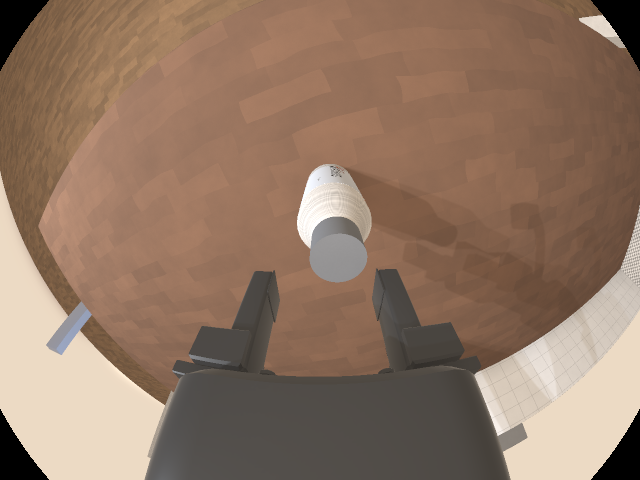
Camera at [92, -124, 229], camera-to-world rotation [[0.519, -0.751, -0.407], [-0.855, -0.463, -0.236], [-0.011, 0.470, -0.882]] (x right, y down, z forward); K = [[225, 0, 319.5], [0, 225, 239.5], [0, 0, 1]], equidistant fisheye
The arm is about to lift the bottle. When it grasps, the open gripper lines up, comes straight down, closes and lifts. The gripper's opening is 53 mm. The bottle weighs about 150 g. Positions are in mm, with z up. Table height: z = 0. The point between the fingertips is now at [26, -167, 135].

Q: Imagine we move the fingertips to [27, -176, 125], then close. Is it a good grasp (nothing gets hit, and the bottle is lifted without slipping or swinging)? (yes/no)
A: no

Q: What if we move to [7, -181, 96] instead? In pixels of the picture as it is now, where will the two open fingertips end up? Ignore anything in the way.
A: [292, 277] and [363, 276]

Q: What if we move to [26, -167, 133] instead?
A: [278, 283] and [373, 282]
